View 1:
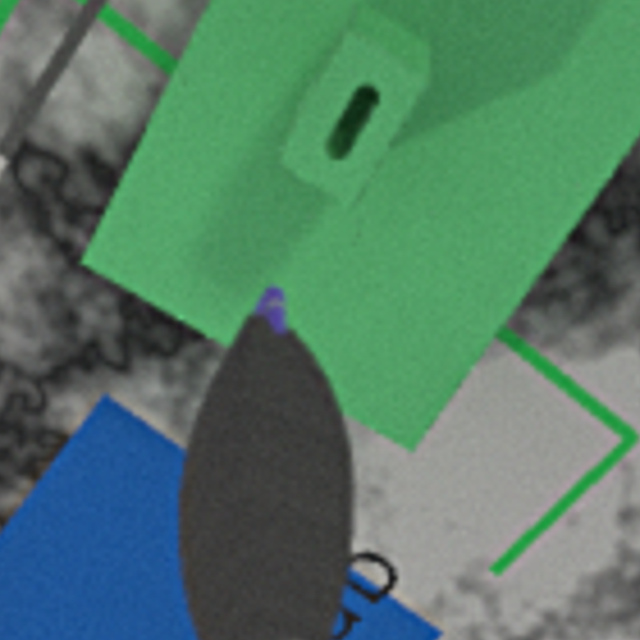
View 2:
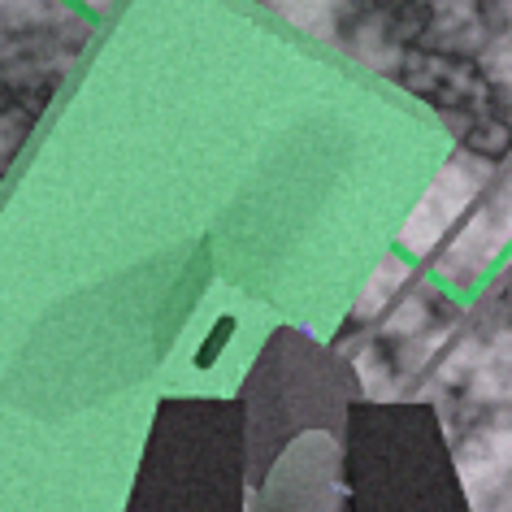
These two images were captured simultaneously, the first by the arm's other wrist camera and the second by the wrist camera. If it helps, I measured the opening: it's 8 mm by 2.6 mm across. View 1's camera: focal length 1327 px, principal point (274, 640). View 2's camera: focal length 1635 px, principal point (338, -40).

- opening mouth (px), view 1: (352, 122)
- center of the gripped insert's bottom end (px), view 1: (260, 312)
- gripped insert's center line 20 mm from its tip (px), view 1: (263, 448)
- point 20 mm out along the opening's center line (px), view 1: (341, 179)
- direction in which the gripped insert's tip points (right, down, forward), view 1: [-0.02, -0.70, 0.71]
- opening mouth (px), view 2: (215, 342)
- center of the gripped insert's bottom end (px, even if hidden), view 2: (292, 348)
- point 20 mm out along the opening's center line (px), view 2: (225, 412)
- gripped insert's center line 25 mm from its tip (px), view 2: (293, 409)
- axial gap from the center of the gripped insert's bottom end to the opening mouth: 25.9 mm
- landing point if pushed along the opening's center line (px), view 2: (270, 264)
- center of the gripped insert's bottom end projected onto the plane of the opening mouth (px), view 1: (286, 222)
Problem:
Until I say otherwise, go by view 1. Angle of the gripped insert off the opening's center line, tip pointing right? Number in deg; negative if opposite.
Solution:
-8
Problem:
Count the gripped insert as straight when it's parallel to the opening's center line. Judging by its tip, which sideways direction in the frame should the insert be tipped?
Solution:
Right
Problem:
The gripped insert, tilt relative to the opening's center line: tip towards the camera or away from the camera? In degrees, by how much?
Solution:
9° towards
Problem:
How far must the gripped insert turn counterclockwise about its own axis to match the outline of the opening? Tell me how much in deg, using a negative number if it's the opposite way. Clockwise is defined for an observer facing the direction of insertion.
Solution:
-1
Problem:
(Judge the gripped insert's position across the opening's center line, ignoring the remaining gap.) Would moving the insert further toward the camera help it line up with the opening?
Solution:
Yes
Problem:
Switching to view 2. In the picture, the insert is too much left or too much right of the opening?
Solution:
Too much right
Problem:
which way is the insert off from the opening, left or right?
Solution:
right
